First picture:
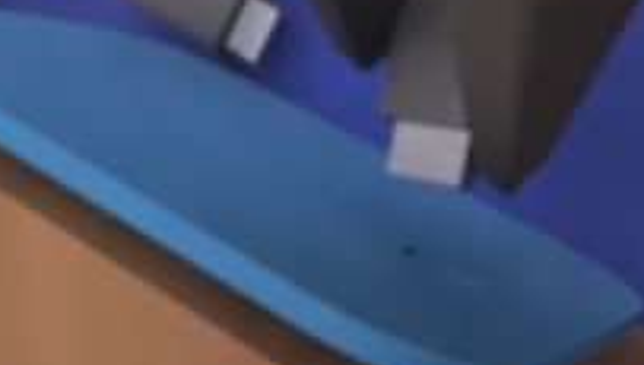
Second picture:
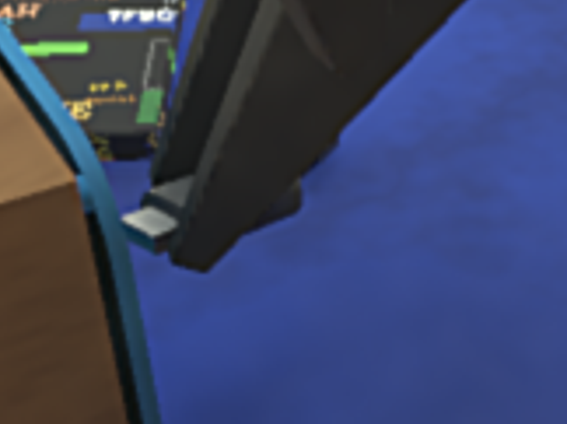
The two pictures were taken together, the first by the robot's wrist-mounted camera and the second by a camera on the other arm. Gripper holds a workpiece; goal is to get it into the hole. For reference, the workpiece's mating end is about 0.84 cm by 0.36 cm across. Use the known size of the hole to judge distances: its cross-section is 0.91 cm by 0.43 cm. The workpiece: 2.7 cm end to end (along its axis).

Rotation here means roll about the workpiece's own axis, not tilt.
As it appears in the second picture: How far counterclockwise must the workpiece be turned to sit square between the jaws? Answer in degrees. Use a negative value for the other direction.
-11
